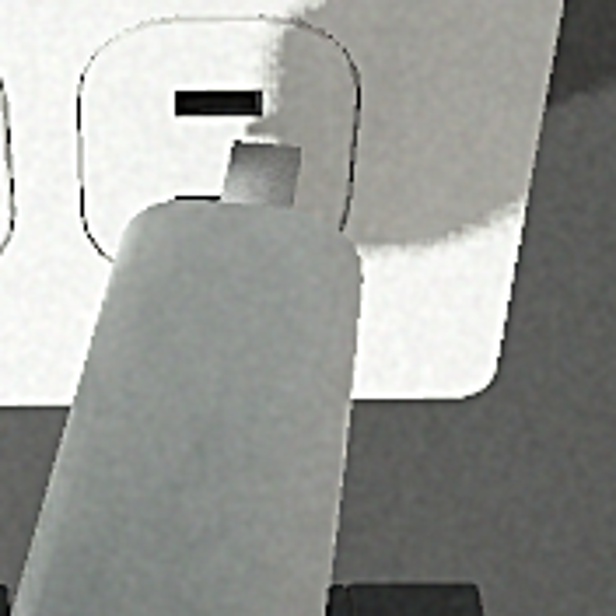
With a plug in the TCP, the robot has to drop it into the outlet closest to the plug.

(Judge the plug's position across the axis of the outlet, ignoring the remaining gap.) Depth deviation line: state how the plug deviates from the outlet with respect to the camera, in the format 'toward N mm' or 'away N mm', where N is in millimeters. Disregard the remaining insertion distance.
away 4.2 mm

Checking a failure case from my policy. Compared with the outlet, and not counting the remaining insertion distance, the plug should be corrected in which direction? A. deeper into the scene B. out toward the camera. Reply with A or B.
B

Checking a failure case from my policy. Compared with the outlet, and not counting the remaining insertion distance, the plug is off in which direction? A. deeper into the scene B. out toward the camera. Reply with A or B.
A

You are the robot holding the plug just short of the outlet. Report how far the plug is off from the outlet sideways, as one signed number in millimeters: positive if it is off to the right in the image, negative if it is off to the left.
+4.1 mm

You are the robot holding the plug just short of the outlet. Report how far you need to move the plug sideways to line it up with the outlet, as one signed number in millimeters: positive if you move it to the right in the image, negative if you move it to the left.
-4.1 mm

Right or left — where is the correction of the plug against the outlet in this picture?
Left

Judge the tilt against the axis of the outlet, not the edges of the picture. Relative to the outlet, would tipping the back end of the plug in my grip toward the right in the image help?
Yes

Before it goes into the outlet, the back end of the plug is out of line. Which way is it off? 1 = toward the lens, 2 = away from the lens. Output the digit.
1

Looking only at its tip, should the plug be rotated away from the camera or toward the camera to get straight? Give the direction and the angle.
Toward the camera, 2°
